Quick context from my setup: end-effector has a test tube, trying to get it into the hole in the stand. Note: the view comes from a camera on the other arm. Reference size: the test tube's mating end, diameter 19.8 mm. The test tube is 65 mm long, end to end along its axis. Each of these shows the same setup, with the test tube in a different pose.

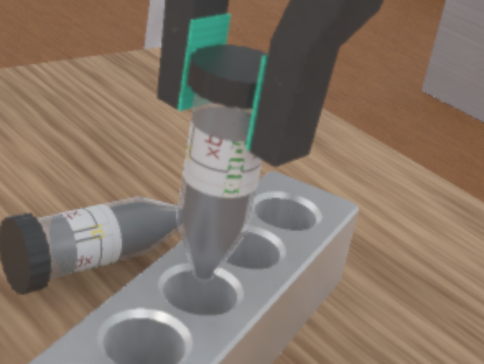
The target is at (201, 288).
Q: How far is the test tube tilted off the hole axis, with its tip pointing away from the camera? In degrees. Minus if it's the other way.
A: 0
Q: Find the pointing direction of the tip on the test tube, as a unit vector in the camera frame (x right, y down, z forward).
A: [-0.16, 0.90, 0.41]

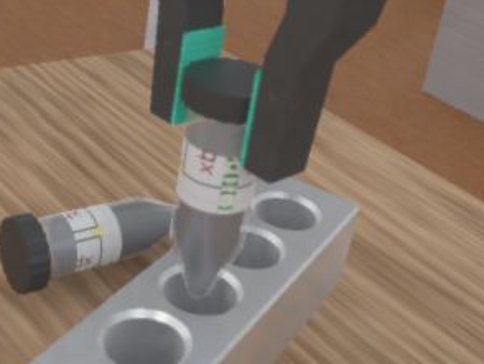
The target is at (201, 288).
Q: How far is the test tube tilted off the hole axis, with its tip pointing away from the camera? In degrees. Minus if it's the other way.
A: 0
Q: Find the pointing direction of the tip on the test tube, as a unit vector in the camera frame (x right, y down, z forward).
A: [-0.16, 0.90, 0.41]

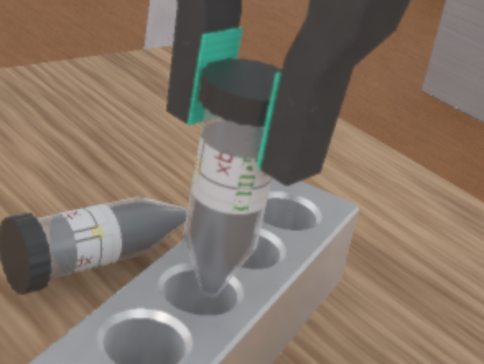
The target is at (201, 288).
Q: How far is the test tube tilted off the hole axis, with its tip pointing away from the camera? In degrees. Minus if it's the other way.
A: +1
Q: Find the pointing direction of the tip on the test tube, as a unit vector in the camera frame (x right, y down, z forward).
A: [-0.18, 0.89, 0.42]

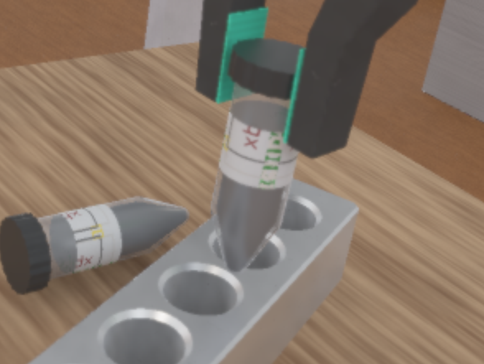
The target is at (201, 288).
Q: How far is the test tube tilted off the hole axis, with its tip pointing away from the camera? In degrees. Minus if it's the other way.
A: -2
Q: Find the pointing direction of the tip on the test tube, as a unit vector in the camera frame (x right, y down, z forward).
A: [-0.18, 0.91, 0.38]

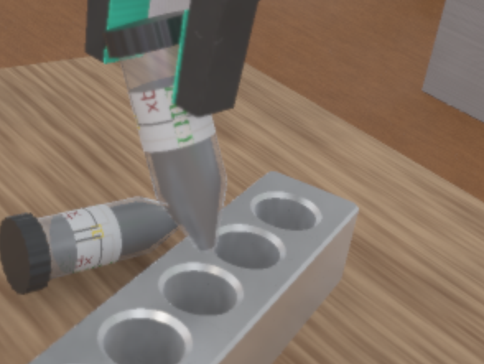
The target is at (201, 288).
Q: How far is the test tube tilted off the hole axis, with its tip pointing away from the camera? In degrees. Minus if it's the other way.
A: -13
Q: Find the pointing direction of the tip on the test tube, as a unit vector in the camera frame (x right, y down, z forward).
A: [0.23, 0.96, 0.18]

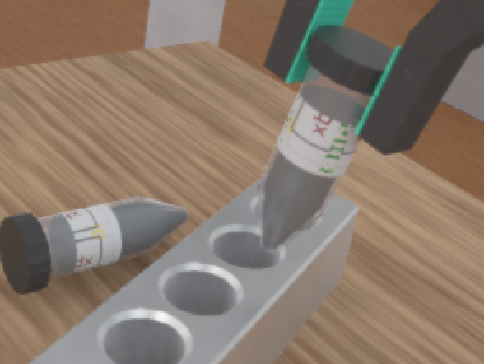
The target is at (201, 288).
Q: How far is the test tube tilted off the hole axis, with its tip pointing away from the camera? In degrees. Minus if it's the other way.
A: +1
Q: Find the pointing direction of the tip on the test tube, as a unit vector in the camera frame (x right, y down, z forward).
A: [-0.35, 0.84, 0.41]

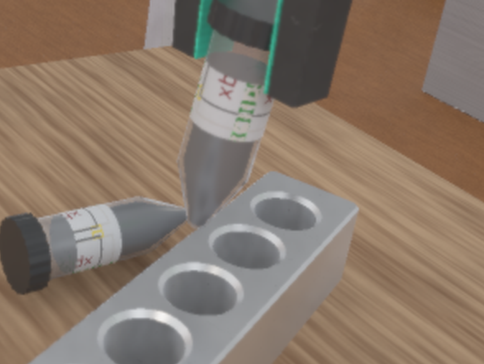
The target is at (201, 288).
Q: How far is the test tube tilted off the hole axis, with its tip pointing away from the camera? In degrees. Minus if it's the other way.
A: -1
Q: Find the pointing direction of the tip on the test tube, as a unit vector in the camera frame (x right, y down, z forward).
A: [-0.27, 0.89, 0.38]

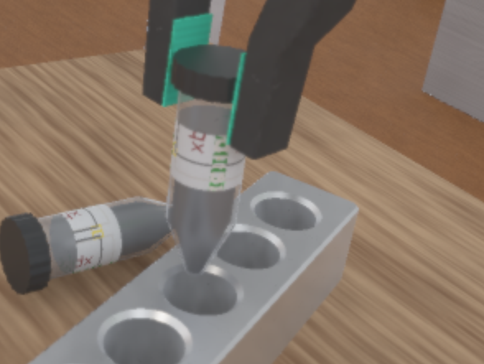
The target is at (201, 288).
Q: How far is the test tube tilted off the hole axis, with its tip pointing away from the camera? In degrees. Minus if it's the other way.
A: -2
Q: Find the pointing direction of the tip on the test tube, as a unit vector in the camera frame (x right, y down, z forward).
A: [-0.13, 0.92, 0.38]
